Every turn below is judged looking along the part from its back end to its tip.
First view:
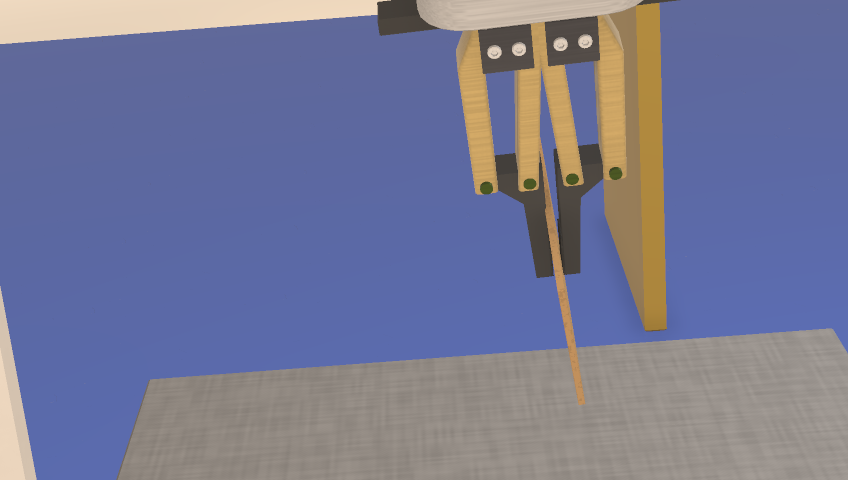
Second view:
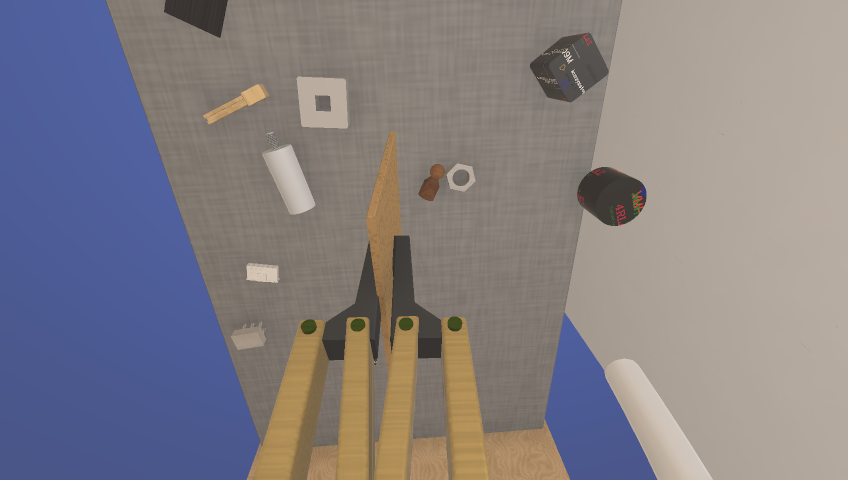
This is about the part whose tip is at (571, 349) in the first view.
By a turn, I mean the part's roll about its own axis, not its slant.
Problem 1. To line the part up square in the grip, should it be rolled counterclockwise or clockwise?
Counterclockwise
